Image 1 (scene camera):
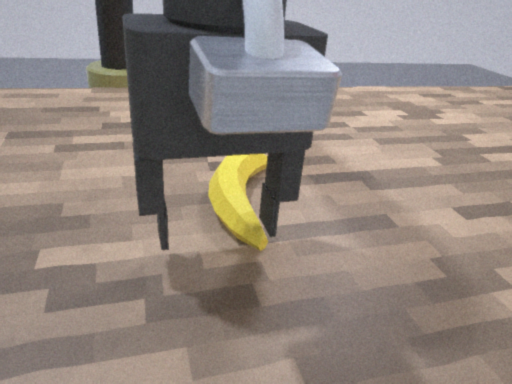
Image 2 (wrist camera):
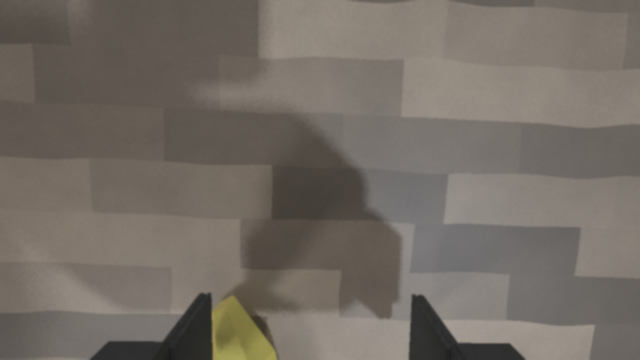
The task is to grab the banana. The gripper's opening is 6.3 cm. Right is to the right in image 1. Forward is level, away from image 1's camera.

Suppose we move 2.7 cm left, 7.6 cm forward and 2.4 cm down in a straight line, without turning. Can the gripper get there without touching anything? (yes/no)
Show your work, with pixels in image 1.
Path of the gripper's tip: (217, 232) to (190, 201)
Height above the table: 1.7 cm to -0.6 cm
After 0.7 cm, a finger hits the banana at (255, 214).
Answer: no
